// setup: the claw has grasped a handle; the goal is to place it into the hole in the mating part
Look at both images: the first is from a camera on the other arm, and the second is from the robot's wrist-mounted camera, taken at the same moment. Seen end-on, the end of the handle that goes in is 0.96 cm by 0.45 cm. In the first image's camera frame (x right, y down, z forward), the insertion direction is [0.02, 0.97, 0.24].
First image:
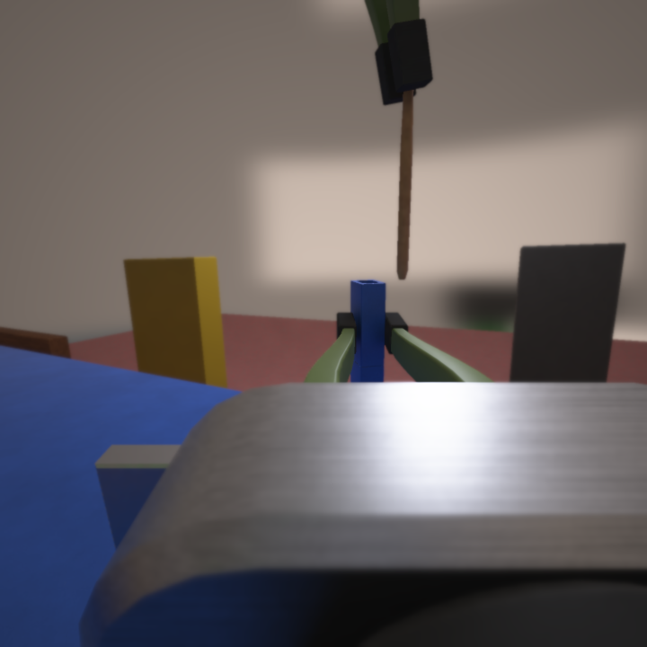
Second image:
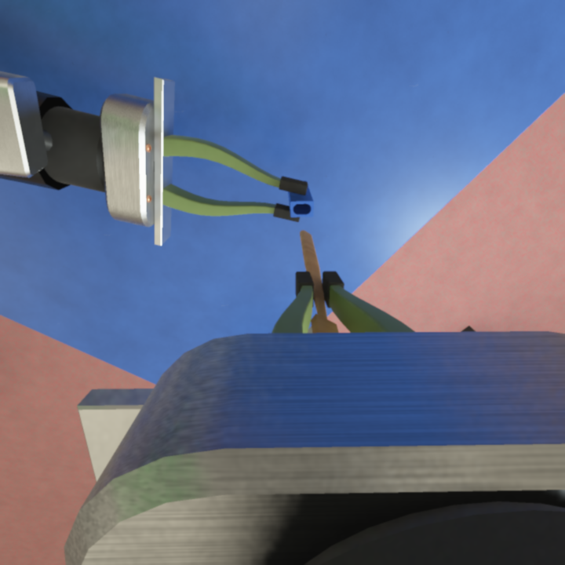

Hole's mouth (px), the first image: [367, 281]
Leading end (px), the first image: [402, 279]
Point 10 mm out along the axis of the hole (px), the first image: [367, 258]
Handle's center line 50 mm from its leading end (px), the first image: [406, 159]
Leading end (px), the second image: [305, 232]
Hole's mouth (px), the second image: [302, 209]
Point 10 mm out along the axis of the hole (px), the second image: [303, 213]
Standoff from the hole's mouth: 0.1 mm
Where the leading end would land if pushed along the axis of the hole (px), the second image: [305, 232]
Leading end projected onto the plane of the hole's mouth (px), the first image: [402, 279]
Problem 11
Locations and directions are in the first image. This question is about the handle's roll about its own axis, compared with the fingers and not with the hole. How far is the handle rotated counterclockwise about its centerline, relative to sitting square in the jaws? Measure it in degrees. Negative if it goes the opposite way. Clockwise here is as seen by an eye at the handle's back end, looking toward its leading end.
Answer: -31
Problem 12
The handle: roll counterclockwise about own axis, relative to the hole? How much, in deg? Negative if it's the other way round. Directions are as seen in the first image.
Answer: -33
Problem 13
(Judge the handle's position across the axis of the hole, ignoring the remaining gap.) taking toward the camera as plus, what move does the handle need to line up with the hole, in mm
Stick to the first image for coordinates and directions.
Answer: +9.0 mm
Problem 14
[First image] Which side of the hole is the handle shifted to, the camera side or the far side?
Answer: The far side, 9.0 mm.
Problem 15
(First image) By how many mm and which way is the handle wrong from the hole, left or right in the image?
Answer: 15.1 mm right
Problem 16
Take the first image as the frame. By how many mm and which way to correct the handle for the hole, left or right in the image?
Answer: 15.1 mm left
